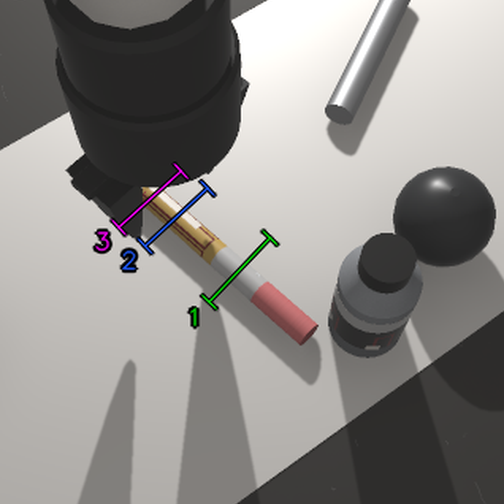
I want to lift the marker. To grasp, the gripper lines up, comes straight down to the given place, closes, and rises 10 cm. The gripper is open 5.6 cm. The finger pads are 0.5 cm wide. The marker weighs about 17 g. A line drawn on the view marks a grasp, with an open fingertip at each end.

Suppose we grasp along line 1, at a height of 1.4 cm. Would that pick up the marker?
No
